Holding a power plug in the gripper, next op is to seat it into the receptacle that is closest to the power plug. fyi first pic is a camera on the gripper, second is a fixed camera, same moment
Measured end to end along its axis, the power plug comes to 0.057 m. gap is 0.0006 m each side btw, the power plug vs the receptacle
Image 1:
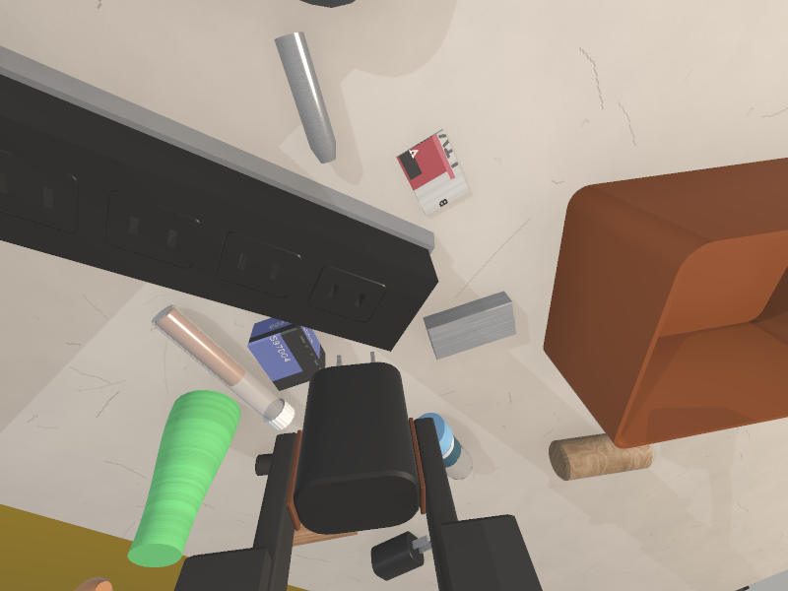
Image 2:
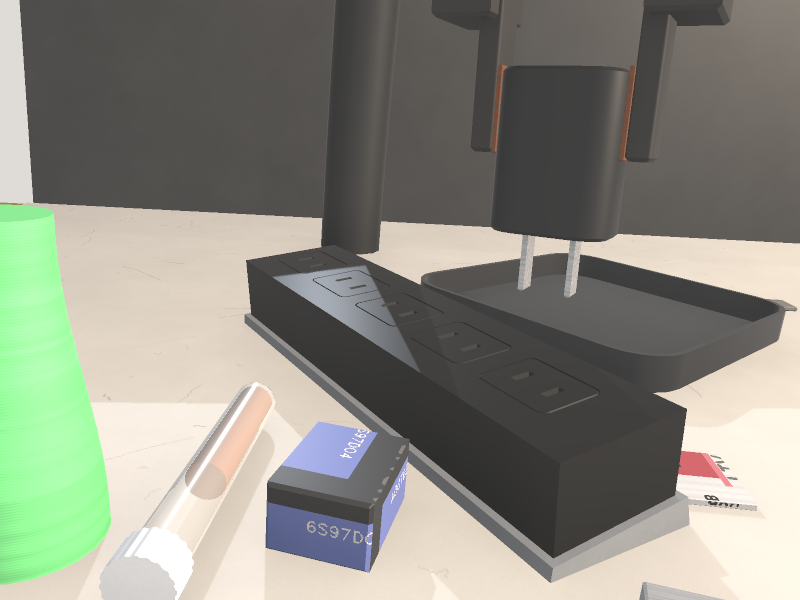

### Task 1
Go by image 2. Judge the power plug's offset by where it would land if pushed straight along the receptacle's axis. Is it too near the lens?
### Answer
Yes
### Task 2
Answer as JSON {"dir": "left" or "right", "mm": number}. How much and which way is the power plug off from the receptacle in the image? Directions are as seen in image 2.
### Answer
{"dir": "right", "mm": 1.0}
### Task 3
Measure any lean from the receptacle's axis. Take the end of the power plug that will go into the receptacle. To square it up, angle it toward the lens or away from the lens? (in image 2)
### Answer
Away from the lens
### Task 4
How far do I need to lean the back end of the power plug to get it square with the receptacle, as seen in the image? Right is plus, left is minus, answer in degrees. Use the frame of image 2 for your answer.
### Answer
-3°
